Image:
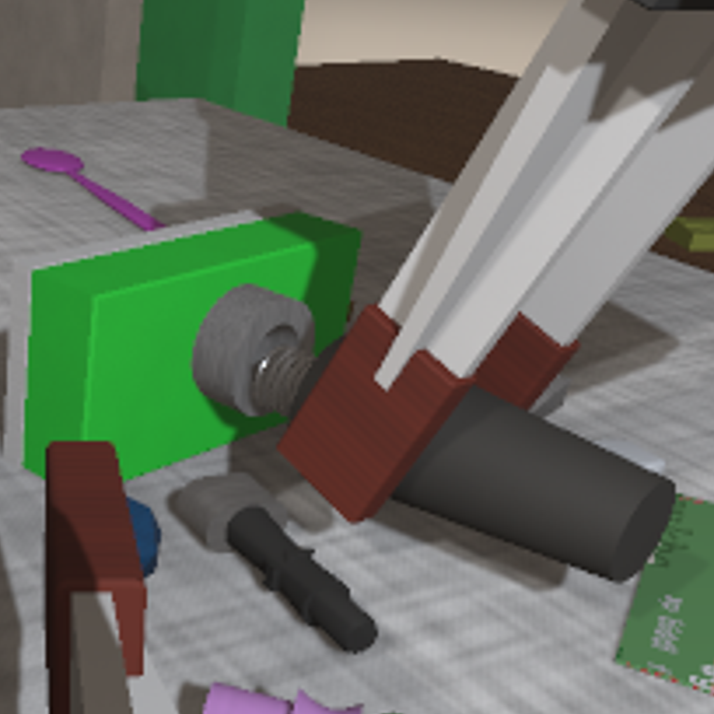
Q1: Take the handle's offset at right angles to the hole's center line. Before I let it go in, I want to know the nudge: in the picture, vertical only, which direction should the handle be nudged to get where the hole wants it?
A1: Up

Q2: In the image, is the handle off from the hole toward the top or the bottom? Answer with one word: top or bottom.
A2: bottom
